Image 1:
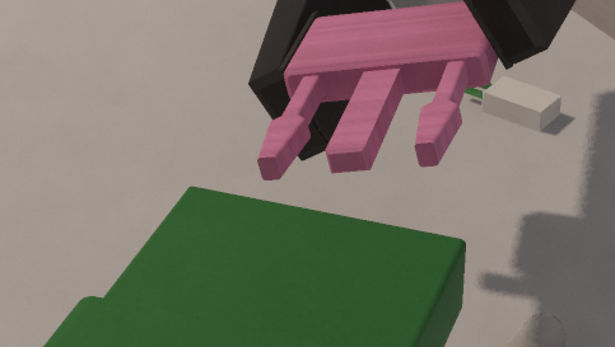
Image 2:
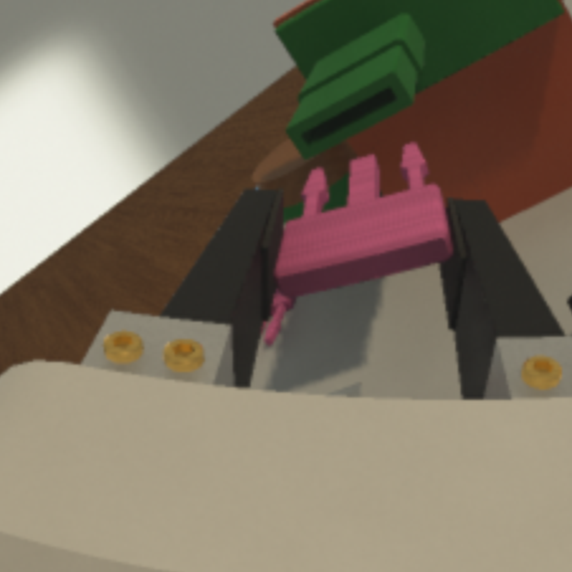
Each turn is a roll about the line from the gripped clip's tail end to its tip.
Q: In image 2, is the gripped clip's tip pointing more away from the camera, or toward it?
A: Away
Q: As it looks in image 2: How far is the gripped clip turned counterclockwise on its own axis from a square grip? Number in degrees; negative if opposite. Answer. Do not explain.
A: +20
